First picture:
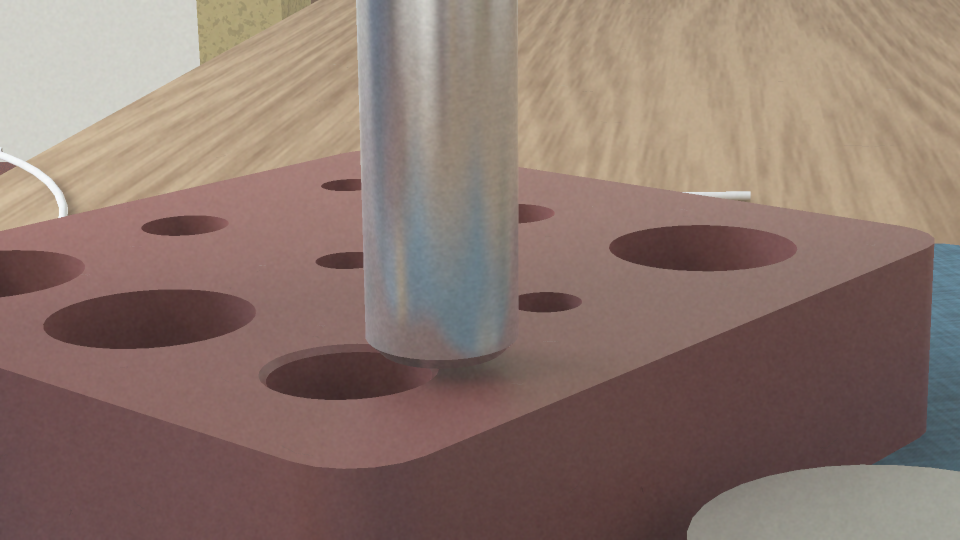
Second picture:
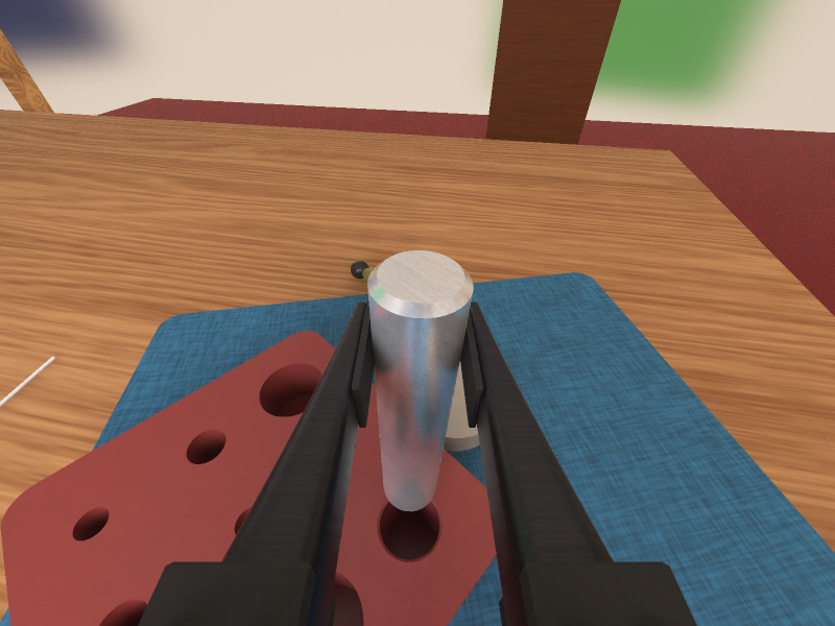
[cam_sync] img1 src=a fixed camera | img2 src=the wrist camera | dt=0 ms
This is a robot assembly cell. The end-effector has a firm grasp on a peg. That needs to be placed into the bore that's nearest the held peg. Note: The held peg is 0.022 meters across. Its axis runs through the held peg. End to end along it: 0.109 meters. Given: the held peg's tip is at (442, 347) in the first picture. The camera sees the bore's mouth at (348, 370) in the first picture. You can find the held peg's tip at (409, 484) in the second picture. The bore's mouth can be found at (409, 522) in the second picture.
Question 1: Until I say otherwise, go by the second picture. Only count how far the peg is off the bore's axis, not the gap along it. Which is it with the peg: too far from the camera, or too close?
Too far from the camera, 13 mm.

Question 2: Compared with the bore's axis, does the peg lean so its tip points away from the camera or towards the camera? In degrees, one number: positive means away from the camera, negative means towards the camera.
0

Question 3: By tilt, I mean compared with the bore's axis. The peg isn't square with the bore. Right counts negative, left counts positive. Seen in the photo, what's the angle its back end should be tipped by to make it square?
2°
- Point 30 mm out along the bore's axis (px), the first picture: (340, 165)
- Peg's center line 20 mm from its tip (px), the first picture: (440, 212)
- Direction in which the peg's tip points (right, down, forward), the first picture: [0.01, 0.96, 0.29]
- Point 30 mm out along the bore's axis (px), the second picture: (408, 495)
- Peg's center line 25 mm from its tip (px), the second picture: (411, 457)
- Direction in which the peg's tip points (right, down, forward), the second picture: [-0.04, 0.73, 0.68]
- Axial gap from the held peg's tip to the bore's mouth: 3 mm
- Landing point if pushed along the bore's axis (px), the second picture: (410, 486)
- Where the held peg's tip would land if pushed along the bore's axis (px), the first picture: (442, 366)

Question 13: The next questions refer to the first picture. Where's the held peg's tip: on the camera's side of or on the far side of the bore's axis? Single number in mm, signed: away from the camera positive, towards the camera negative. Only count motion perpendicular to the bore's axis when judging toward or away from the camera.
0
